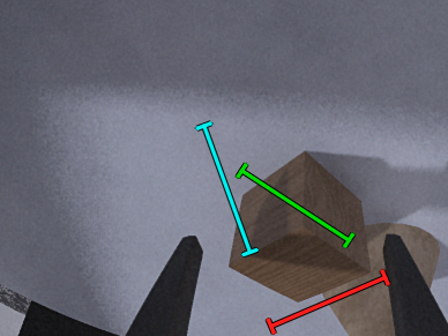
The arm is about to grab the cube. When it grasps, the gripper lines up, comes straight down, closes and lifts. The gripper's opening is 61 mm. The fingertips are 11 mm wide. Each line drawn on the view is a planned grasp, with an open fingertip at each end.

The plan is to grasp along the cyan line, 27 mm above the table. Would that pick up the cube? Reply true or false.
false
